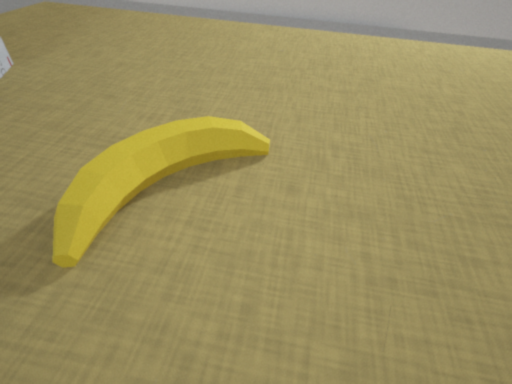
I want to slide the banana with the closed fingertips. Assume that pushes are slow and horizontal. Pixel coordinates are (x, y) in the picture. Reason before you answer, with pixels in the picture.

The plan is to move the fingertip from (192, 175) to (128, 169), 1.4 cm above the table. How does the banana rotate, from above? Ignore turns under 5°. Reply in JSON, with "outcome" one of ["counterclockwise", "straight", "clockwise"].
Center of mass: (161, 161)
Looking along the push, its line passes 1.3 cm left of the center of mass.
Pushing on the left turns it clockwise.
Answer: {"outcome": "clockwise"}
